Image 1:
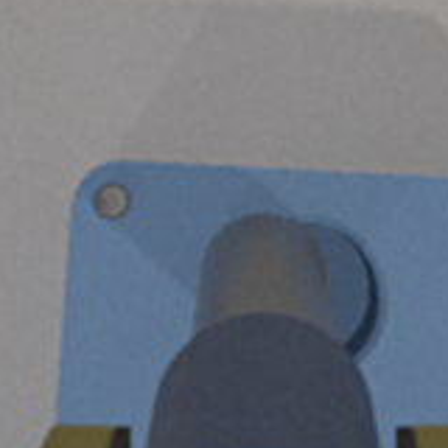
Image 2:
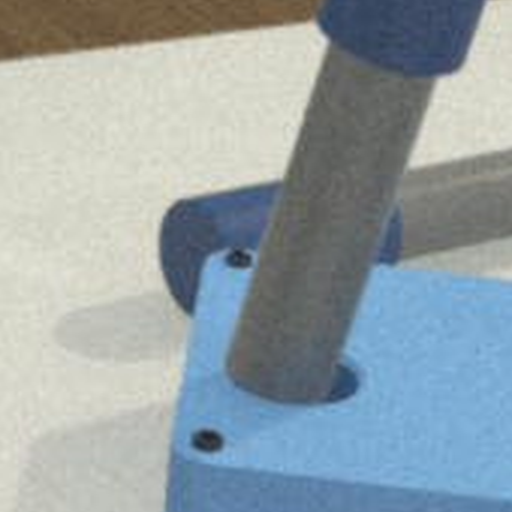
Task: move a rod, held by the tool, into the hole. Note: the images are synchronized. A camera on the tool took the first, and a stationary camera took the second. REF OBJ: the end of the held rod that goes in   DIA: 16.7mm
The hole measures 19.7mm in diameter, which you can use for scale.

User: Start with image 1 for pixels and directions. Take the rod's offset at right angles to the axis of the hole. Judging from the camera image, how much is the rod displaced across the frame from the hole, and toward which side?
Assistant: 5.7 mm toward the left
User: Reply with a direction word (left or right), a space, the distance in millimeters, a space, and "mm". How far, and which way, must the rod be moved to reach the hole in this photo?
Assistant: right 5.7 mm
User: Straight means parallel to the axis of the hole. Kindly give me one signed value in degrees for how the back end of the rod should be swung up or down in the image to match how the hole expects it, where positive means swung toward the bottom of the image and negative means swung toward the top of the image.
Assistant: -12°
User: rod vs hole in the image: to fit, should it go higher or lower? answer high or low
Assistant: low
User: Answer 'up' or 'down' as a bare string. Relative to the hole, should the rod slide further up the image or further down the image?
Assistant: down
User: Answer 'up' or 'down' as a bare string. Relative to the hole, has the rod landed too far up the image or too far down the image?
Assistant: up
